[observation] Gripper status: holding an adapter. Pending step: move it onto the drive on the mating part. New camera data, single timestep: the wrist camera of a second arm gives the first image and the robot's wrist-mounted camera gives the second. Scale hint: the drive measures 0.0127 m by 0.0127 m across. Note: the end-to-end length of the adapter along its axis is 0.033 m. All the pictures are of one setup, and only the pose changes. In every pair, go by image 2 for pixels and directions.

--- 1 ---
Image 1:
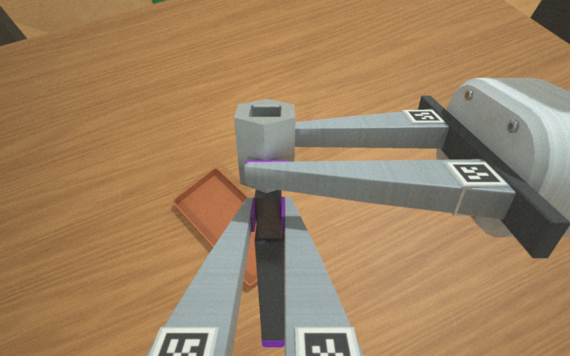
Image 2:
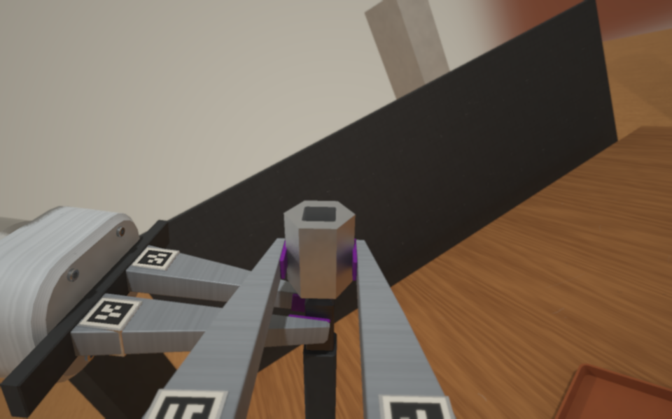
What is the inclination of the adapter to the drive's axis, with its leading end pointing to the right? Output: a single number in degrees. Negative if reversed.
0
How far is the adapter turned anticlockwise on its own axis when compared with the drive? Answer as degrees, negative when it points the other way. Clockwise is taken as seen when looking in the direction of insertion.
0
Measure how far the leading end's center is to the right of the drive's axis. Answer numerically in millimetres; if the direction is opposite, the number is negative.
0.0
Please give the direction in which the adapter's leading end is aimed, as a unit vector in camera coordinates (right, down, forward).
[-0.01, 0.90, 0.44]
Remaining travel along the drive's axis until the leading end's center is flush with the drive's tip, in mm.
6.8 mm

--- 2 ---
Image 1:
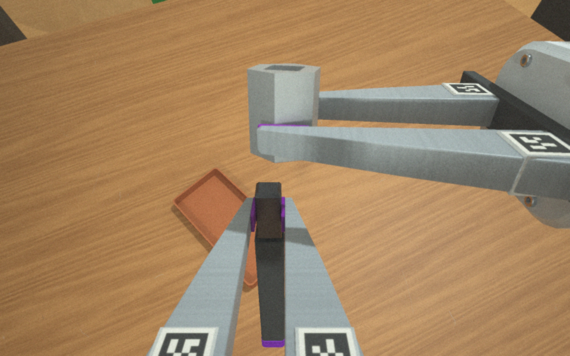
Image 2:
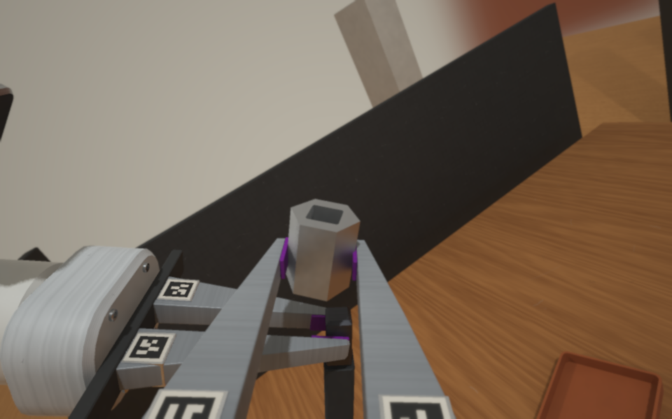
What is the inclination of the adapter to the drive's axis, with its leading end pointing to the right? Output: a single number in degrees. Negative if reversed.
-7
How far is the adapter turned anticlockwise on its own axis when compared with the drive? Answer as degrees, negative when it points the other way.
-14
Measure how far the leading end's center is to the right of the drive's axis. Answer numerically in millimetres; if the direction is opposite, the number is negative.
-9.6
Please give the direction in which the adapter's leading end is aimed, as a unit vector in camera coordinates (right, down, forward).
[-0.12, 0.89, 0.44]
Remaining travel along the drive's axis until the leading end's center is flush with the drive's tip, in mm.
26.0 mm
